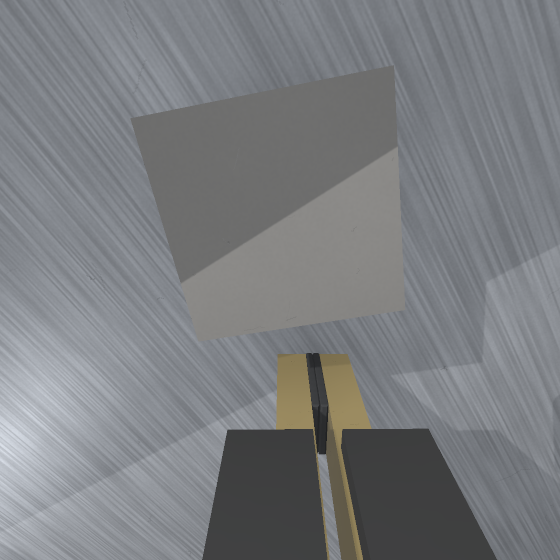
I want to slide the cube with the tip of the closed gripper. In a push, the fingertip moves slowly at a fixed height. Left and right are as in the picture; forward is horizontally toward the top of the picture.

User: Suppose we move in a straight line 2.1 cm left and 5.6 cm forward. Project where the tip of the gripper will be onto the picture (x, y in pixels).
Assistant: (247, 215)

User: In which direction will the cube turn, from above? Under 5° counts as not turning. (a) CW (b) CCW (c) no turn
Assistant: a
